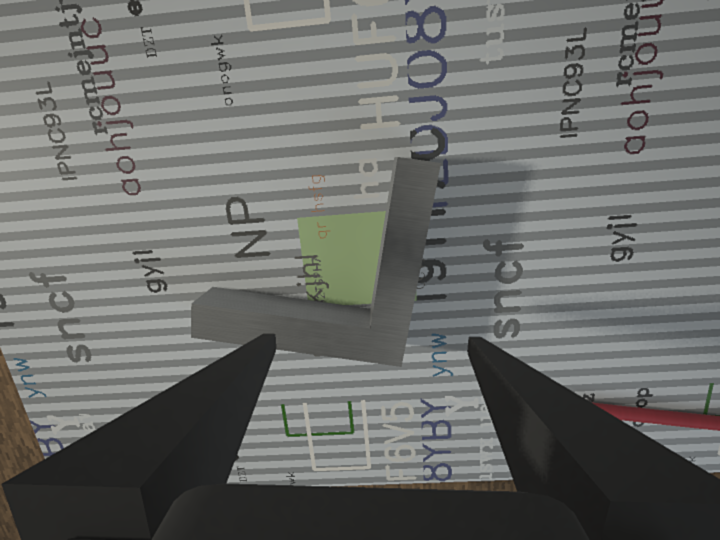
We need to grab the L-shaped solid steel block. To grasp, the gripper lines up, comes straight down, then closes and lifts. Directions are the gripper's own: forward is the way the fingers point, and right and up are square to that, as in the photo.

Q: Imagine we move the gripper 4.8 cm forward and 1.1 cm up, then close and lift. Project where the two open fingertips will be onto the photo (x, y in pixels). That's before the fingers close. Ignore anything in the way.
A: (299, 272) and (444, 274)

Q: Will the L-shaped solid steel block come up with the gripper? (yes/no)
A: yes

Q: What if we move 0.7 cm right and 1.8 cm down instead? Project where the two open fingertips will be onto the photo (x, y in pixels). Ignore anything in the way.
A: (298, 385) and (483, 389)

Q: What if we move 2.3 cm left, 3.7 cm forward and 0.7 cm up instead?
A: (245, 287) and (396, 289)

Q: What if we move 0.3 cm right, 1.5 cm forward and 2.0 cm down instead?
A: (295, 368) and (462, 371)

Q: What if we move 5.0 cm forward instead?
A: (301, 293) and (442, 294)

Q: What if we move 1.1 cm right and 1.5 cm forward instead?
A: (311, 324) and (486, 326)

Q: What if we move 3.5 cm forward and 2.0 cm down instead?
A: (297, 344) and (445, 346)
